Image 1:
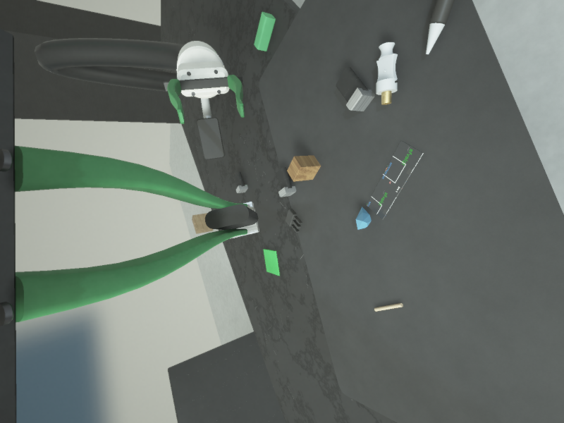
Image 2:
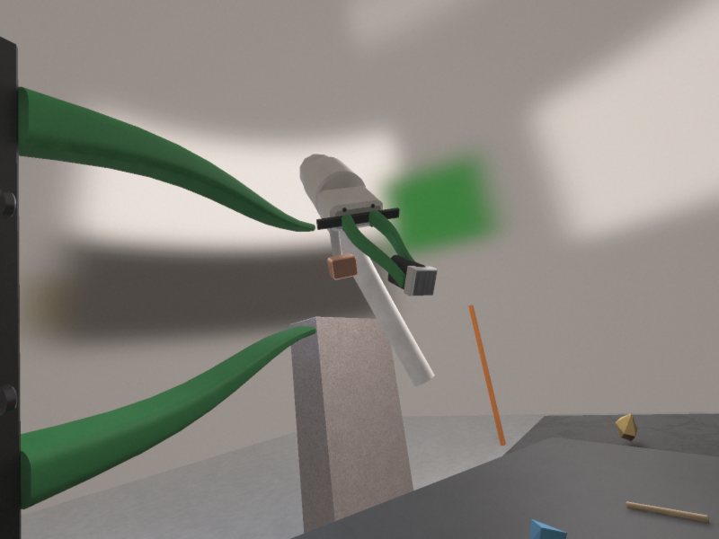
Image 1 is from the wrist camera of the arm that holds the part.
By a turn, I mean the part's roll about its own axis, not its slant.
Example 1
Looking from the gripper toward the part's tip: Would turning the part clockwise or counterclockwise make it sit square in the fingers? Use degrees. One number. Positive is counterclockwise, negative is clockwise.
-13.0

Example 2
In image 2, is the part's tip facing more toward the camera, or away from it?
Toward

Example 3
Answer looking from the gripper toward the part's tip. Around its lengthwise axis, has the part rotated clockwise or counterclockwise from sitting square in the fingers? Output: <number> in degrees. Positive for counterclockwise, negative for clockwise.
+13.0

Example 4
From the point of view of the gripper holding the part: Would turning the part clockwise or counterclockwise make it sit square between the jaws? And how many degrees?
Clockwise, 13.0 deg
